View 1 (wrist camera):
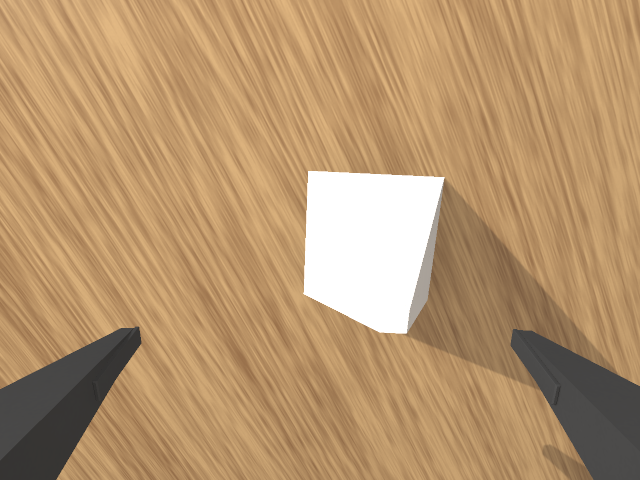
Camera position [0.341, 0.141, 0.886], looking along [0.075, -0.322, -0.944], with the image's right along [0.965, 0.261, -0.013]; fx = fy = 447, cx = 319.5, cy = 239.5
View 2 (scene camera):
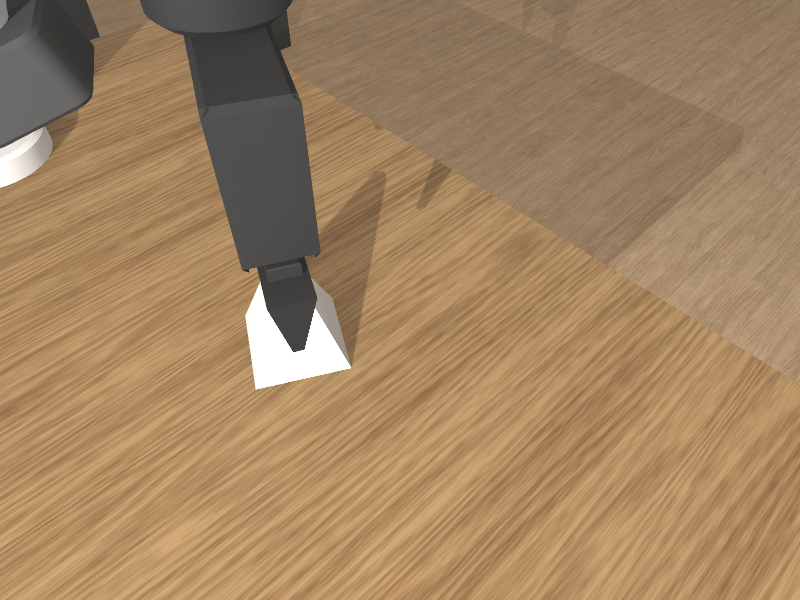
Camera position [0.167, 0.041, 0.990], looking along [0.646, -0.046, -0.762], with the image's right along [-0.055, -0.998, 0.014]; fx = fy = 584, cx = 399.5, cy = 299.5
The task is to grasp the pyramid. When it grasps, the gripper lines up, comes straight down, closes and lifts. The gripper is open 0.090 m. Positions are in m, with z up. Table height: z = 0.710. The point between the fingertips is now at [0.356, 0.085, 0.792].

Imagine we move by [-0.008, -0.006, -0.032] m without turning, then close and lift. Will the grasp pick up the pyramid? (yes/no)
yes
